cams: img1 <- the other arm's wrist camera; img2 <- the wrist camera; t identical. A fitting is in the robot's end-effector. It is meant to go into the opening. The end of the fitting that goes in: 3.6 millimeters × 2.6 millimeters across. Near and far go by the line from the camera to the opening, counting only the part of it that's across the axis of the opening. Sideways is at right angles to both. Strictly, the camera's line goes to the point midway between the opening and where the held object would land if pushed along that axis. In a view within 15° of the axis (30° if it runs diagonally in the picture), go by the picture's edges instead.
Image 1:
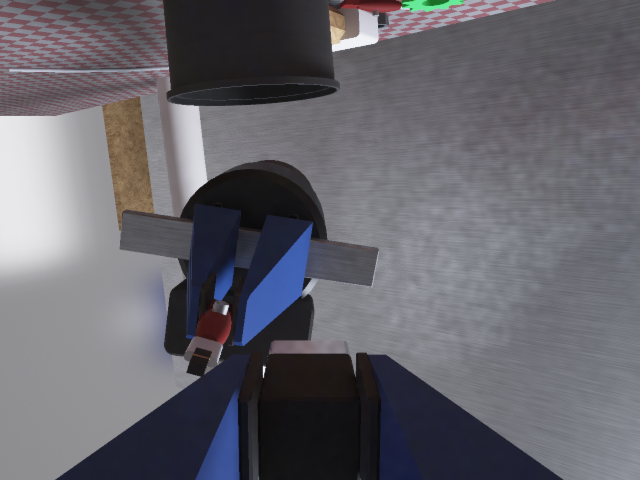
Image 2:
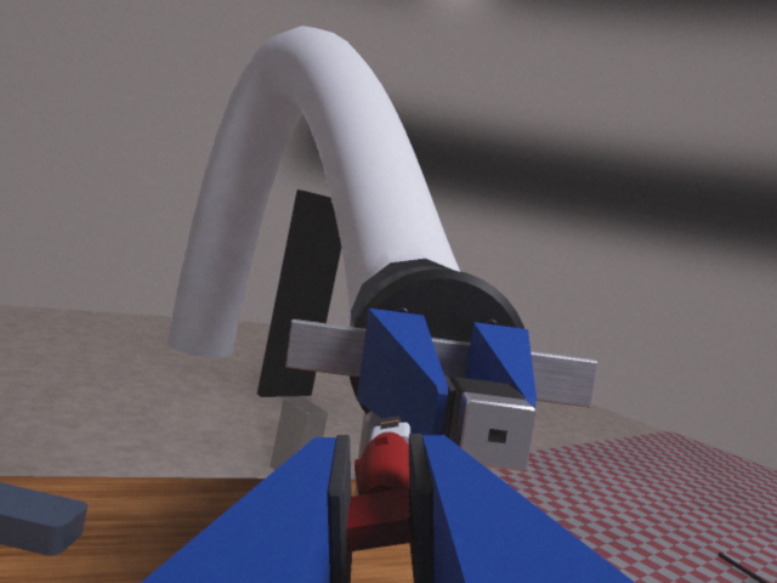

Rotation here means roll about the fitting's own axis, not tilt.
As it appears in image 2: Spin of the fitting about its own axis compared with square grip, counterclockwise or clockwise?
counterclockwise
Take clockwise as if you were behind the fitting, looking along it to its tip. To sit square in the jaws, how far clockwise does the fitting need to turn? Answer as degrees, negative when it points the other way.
8
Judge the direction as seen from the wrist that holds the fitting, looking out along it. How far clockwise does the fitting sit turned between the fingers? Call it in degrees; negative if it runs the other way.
-8
